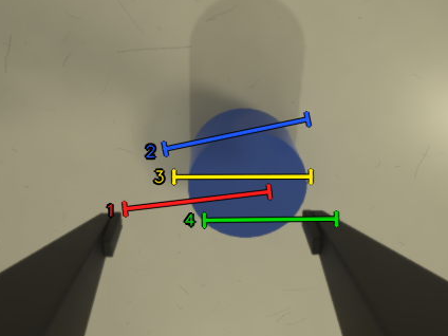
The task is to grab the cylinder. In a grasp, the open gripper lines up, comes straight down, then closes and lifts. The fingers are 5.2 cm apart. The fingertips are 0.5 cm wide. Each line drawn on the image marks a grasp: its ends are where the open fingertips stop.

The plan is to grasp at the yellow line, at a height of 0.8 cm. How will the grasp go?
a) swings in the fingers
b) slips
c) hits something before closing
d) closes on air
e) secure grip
e
